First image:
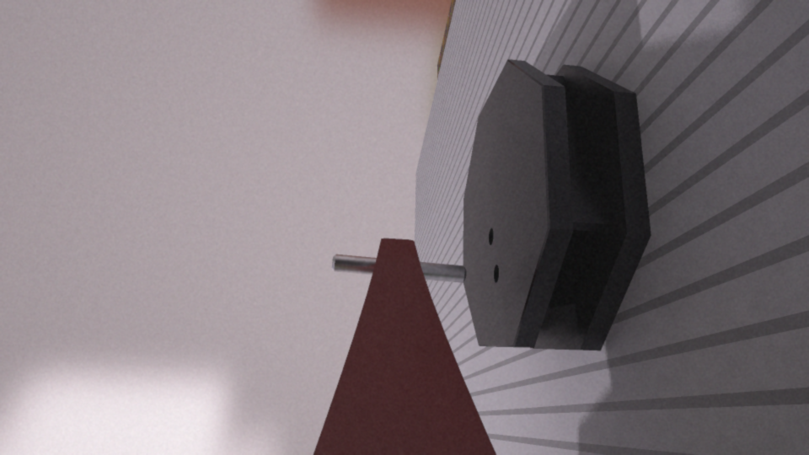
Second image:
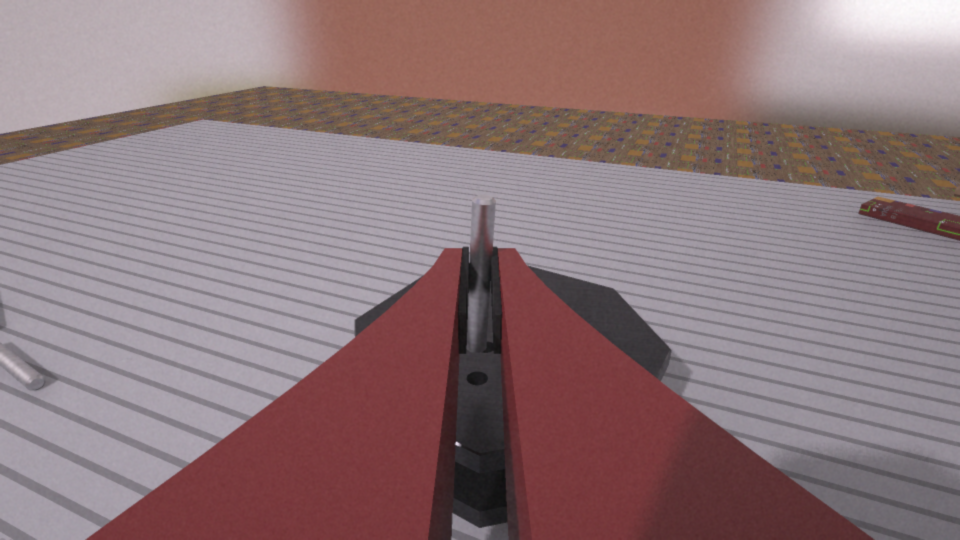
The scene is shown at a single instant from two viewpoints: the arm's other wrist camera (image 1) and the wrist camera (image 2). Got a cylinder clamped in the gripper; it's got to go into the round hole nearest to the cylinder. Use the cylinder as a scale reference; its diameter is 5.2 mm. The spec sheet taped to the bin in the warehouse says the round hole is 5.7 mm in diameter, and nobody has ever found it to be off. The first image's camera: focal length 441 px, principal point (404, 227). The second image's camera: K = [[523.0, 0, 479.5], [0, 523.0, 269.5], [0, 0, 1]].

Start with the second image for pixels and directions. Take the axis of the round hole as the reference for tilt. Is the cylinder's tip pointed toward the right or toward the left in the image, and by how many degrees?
Toward the left, 3°
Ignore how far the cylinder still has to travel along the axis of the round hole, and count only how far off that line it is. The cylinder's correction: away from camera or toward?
Away from the camera.
